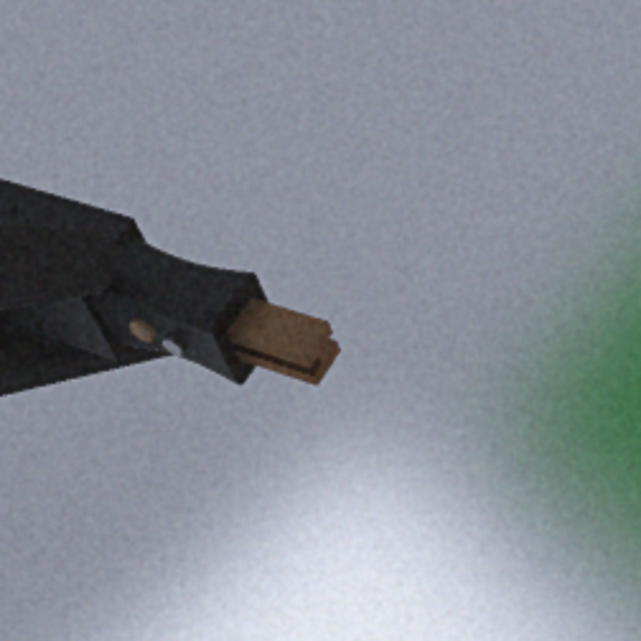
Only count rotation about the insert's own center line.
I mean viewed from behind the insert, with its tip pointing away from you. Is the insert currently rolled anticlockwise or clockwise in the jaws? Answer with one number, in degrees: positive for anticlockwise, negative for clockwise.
+15
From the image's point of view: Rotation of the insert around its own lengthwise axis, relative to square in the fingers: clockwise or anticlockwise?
clockwise
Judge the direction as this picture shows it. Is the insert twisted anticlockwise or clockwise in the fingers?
clockwise
